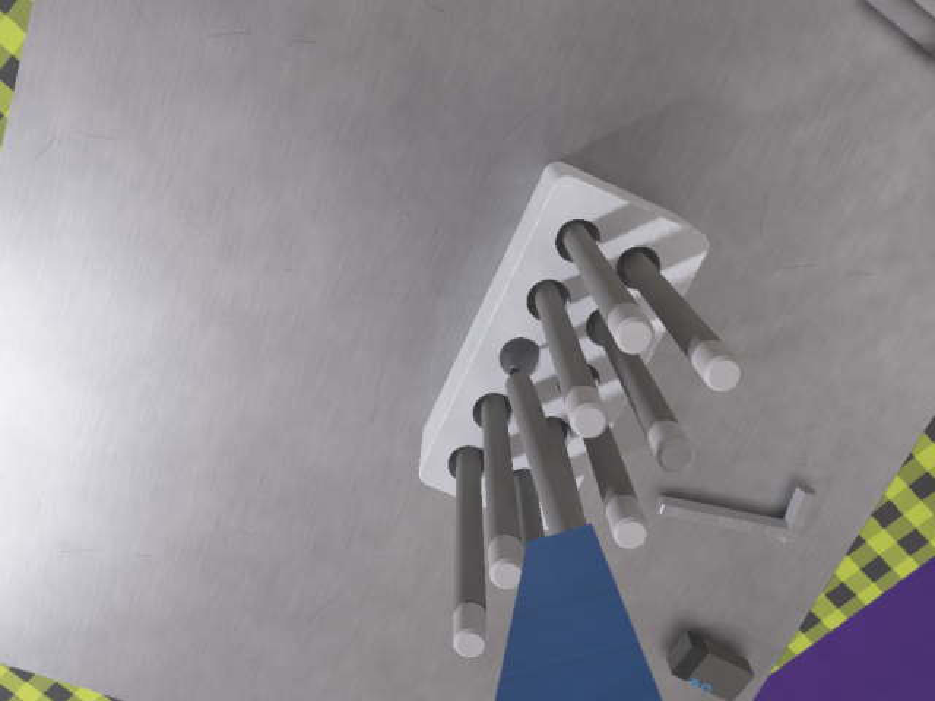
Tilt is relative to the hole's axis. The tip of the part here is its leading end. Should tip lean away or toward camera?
away
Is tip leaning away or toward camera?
toward
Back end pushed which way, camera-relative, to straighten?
Toward the camera.
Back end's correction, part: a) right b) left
b
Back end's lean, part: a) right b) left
a
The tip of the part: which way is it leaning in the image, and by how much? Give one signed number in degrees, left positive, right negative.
4°
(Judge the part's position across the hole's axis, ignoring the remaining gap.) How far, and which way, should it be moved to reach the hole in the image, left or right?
3.5 mm right
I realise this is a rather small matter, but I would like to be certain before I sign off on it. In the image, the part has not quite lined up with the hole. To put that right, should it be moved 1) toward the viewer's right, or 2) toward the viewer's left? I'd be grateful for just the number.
1
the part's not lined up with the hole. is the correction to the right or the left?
to the right
